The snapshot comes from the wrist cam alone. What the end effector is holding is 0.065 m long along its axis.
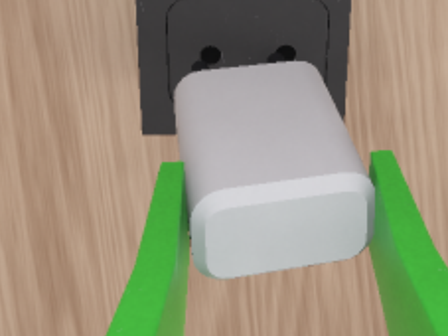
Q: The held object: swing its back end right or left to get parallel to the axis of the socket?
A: Left
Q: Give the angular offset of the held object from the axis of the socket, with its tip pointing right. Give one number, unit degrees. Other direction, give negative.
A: -7
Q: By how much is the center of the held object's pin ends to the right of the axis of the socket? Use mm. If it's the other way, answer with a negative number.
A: -3
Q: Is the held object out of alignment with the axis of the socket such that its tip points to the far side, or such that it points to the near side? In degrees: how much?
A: Far side, 1°
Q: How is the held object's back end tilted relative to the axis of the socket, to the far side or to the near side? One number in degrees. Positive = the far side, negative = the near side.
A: -1
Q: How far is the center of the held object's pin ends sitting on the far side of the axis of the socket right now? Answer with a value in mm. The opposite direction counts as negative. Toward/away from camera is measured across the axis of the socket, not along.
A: 1
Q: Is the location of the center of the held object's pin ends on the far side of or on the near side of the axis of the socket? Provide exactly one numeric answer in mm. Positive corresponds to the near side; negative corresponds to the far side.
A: -1
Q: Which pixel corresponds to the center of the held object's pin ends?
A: (237, 63)
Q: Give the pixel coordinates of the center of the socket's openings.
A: (248, 54)
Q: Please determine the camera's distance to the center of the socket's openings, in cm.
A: 20.7 cm
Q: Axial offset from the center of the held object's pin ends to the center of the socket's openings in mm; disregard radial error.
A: 3 mm
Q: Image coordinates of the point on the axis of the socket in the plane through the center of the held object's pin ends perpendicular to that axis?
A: (248, 60)
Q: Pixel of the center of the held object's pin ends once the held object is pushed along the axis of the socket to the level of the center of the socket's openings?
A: (237, 57)
